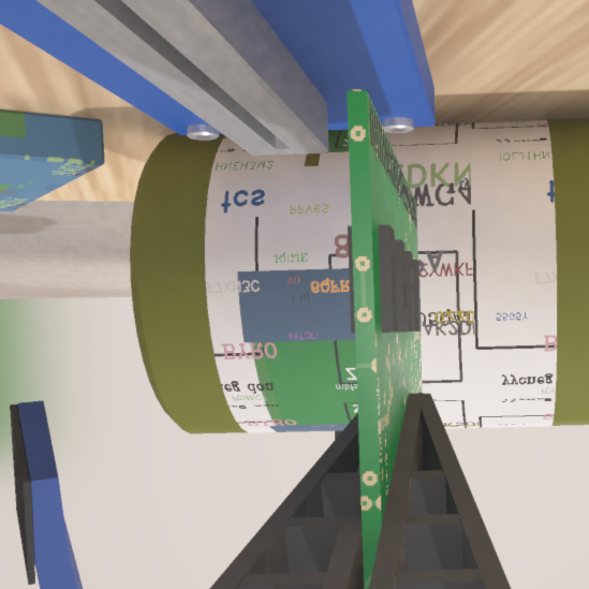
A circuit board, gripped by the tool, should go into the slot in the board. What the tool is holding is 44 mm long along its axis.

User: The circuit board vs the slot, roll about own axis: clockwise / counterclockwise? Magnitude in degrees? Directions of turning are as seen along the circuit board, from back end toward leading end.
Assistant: clockwise, 1 deg

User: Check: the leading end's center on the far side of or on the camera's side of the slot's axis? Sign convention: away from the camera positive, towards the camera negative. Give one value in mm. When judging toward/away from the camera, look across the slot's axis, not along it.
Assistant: +8

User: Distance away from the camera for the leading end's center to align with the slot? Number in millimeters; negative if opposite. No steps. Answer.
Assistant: -8
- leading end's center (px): [392, 163]
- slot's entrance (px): [209, 86]
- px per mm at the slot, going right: 10.0
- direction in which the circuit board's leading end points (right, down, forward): [-0.03, -1.00, -0.08]
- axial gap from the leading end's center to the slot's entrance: 6 mm
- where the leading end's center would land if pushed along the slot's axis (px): [390, 106]
